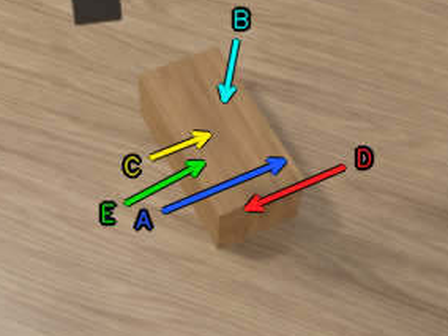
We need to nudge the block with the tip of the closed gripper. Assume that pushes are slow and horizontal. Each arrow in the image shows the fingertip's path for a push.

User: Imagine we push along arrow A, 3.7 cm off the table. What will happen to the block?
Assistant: It slides, and turns counterclockwise by about 45° (seen from above).
